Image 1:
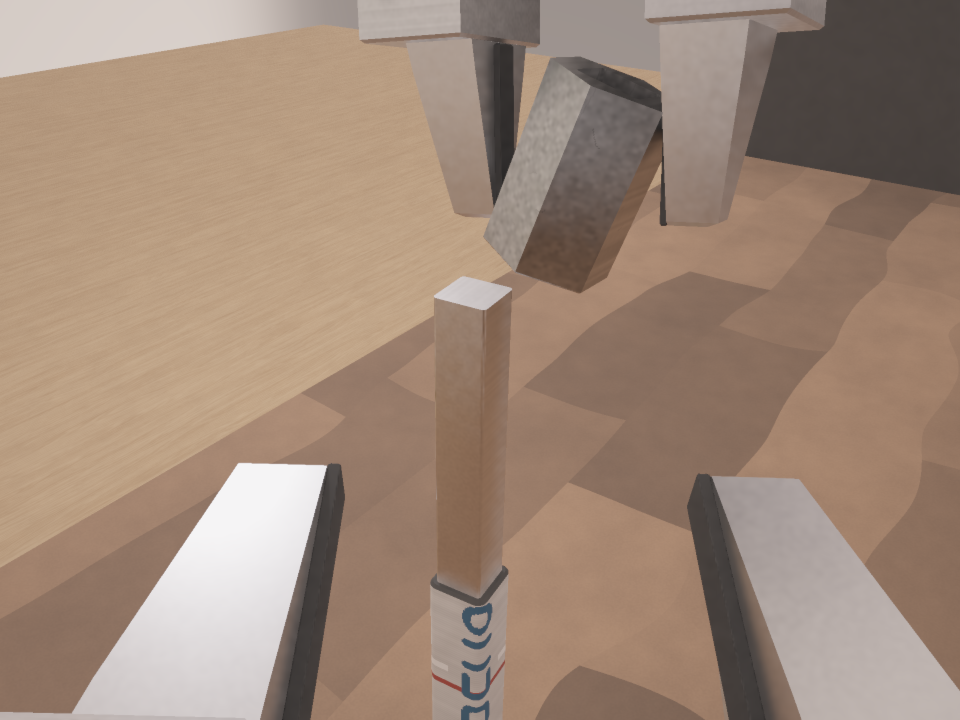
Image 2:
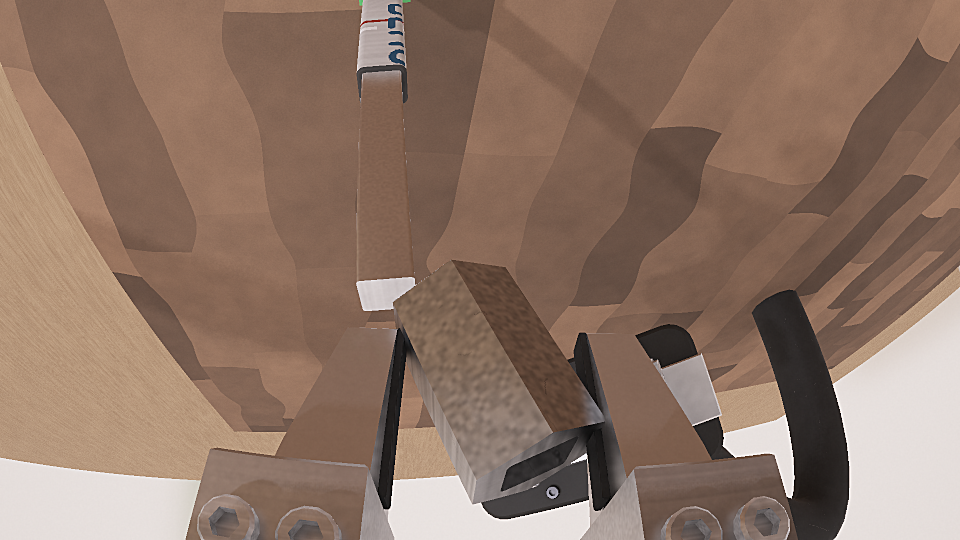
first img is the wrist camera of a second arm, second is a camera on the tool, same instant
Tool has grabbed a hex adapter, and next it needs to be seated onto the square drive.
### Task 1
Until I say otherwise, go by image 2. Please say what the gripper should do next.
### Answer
Tilt the hex adapter's back end 16.8 degrees left and 7.5 degrees away from the camera, pivoting on its leading end. Move the hex adapter 9.7 mm left and 5.2 mm away from the camera. Then push it straight on.

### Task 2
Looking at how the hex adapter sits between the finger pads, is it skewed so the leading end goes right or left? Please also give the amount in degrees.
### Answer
left, 25.3 degrees
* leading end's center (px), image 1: x=544, y=259
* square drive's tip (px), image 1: x=473, y=292
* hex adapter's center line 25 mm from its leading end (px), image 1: x=609, y=105
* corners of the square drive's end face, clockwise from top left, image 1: x=432, y=296, x=462, y=275, x=513, y=288, x=485, y=310
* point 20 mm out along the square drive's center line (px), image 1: x=474, y=169
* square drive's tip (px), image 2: x=387, y=294
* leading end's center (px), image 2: x=449, y=304
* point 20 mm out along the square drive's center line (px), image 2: x=394, y=408
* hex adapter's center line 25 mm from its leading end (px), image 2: x=526, y=444
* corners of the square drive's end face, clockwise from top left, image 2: x=355, y=281, x=414, y=276, x=417, y=307, x=363, y=311
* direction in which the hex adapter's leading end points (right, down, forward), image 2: [-0.41, -0.68, 0.61]
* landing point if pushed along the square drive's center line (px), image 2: x=445, y=272
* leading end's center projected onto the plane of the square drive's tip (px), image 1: x=542, y=294
